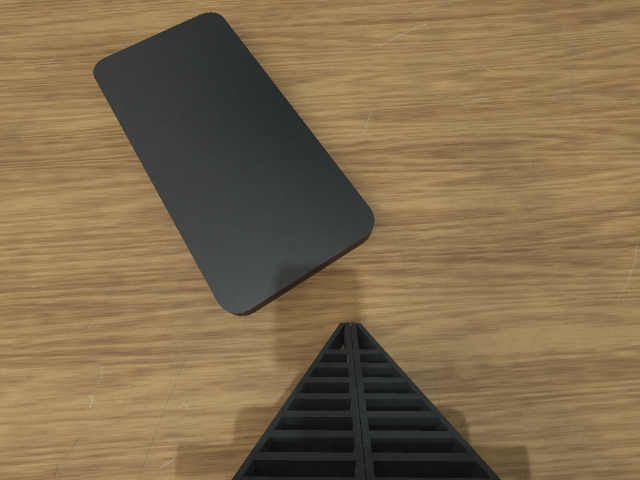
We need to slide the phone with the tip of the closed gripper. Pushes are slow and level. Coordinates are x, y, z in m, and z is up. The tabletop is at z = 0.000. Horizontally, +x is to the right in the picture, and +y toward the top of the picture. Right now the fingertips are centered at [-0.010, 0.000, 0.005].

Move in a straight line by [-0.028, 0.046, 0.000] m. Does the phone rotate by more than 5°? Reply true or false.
false

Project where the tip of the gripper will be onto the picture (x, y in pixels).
[282, 224]

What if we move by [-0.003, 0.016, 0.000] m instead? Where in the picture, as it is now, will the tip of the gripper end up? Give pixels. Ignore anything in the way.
[340, 291]

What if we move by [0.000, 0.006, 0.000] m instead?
[349, 316]
